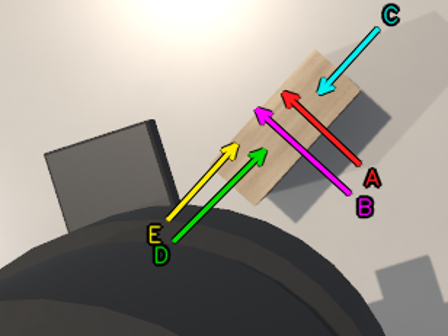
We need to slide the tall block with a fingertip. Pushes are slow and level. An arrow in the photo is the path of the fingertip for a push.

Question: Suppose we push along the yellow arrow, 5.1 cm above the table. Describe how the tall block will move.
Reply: It slides, and turns clockwise by about 15° (seen from above).
